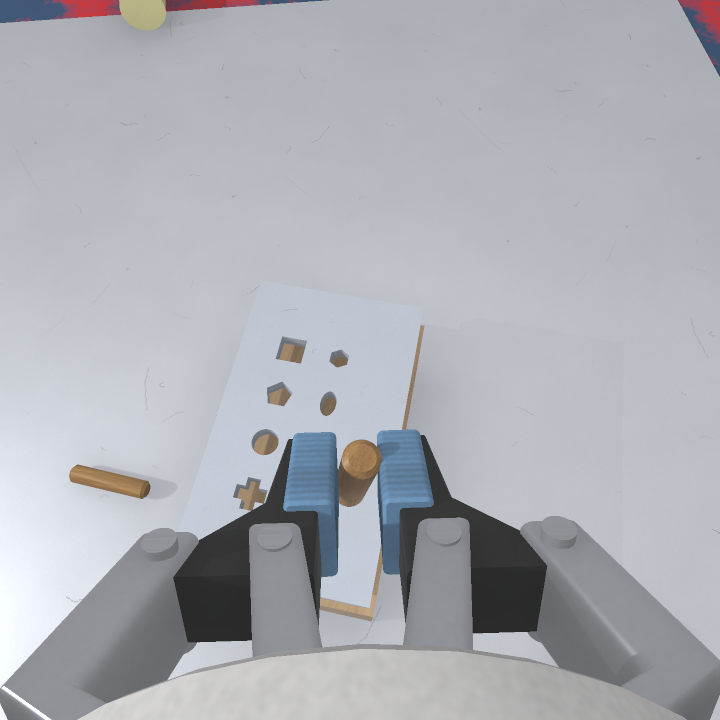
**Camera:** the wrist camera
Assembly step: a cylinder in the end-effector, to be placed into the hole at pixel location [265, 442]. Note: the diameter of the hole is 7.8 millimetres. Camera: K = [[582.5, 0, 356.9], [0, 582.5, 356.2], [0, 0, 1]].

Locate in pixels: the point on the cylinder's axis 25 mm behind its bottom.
(360, 462)
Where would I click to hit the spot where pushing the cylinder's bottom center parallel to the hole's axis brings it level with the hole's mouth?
(352, 529)
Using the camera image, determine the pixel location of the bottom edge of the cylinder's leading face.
(348, 502)
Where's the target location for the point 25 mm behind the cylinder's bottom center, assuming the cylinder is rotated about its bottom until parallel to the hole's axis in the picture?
(345, 455)
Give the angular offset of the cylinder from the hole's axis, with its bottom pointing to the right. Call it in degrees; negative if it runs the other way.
-6
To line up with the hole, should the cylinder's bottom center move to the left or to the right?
Left
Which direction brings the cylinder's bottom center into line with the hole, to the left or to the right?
Left
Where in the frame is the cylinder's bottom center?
(348, 491)
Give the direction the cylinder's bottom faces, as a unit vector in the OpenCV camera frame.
[-0.09, 0.40, 0.91]
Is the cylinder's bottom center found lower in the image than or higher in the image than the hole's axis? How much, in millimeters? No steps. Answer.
Lower, 24.4 mm
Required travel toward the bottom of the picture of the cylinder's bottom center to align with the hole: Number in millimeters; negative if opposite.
-24.4
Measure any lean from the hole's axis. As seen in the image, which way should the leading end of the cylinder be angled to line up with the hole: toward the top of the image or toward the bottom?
bottom
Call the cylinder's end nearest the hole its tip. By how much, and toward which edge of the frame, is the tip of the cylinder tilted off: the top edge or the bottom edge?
3° toward the top edge
